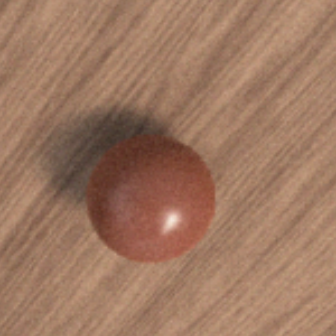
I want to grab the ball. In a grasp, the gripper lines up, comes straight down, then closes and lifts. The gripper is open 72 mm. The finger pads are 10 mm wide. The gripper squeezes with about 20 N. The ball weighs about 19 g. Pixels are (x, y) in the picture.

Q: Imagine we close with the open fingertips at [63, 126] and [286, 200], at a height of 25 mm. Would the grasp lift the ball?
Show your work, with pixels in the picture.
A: Way in: clear.
The fingers overlap it by 8 mm from their tips.
They meet a corner or a slope.
That's too steep for friction to hold.
Answer: No
